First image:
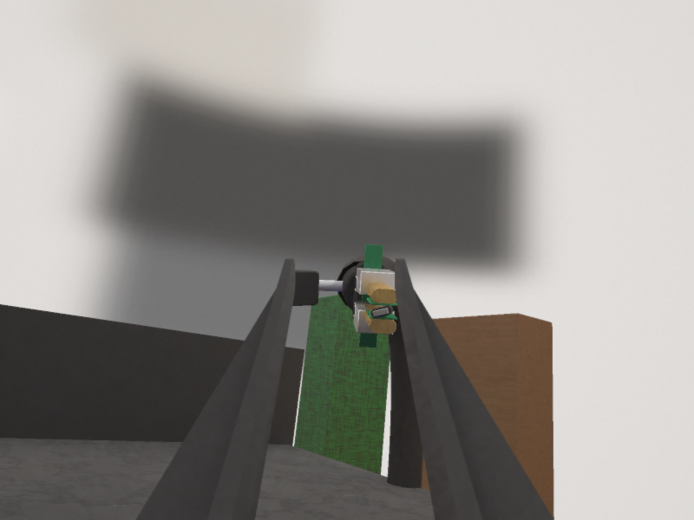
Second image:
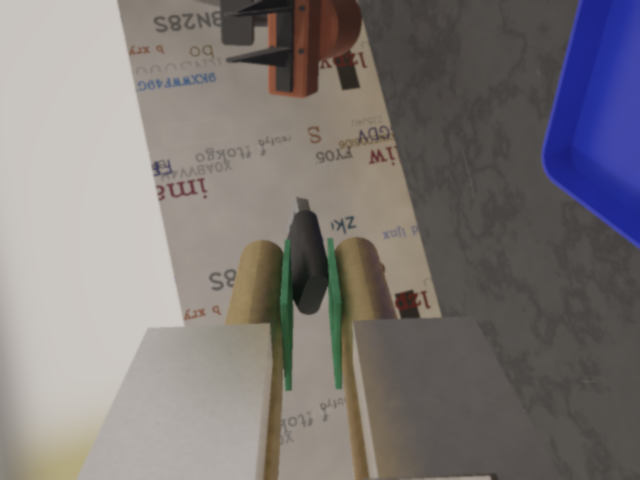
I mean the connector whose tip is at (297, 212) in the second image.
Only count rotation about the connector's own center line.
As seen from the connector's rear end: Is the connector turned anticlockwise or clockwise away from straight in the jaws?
Clockwise
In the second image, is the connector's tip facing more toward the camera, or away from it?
Away
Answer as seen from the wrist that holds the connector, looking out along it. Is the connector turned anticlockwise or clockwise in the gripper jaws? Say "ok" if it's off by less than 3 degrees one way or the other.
Clockwise
